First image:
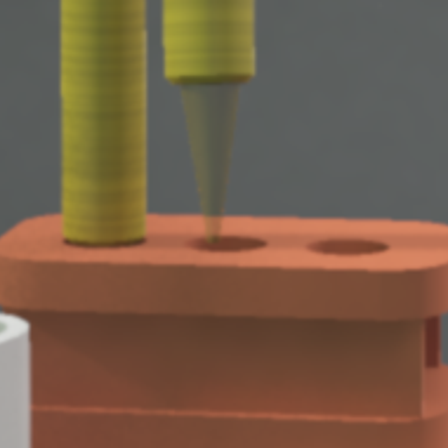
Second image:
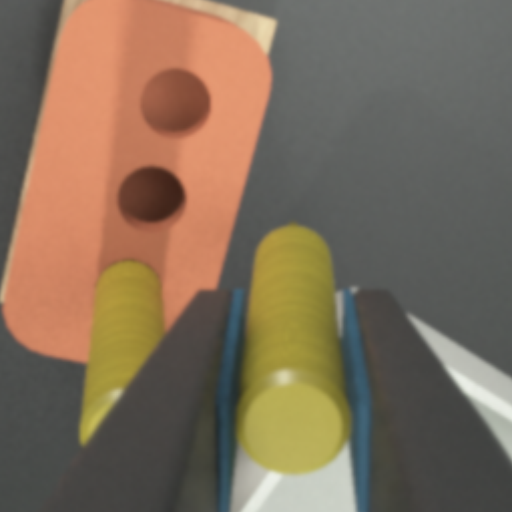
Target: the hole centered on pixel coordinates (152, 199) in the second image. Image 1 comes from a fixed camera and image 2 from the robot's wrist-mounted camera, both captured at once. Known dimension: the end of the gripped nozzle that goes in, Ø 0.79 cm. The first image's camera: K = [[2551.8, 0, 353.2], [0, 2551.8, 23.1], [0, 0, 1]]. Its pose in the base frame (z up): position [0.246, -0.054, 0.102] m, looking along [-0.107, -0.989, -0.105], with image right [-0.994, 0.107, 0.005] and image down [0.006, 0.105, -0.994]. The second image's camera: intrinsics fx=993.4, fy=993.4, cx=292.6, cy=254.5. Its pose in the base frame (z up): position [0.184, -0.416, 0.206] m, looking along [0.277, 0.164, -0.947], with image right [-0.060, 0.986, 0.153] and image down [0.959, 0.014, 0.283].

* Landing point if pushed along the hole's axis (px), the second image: (288, 218)
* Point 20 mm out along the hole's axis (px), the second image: (154, 228)
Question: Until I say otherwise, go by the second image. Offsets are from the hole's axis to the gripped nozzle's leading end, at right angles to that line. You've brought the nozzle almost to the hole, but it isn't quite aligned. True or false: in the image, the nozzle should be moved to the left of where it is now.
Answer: True
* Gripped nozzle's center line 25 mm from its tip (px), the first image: (209, 54)
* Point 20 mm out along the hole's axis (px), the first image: (225, 104)
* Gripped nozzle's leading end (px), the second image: (293, 225)
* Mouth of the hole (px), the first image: (225, 244)
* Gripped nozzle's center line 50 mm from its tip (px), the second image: (293, 327)
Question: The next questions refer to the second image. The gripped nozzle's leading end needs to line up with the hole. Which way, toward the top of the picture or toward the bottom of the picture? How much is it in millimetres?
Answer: Up, 4.5 mm
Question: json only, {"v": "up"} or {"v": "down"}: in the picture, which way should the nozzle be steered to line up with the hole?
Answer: {"v": "up"}
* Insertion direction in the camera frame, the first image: [-0.01, 0.99, 0.10]
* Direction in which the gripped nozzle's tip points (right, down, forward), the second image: [0.00, -0.29, 0.96]
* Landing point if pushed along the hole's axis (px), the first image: (213, 279)
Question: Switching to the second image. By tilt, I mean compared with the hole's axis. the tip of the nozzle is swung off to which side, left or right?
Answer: right
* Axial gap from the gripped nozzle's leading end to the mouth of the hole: 5.0 mm
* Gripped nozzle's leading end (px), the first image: (213, 242)
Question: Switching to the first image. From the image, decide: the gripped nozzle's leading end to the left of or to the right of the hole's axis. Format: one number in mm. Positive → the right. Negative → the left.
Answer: -1.6
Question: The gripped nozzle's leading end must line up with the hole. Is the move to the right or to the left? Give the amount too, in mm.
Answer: Right, 1.6 mm
